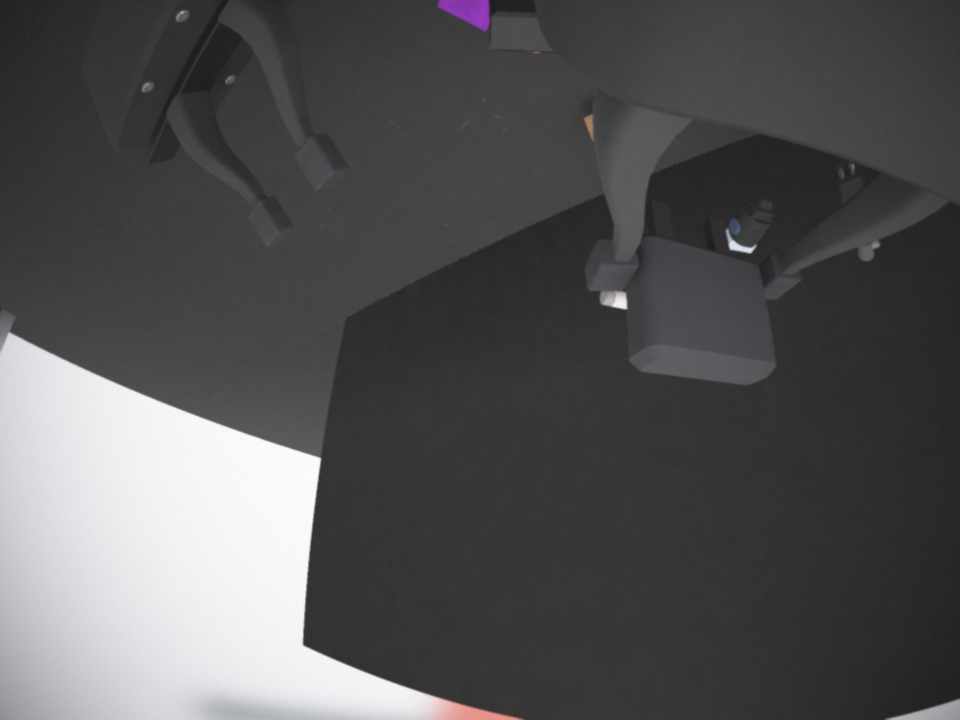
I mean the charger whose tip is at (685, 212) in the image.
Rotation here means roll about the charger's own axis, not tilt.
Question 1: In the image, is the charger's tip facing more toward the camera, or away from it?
away

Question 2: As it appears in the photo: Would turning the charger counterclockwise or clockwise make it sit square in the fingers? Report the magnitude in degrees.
counterclockwise, 8 degrees
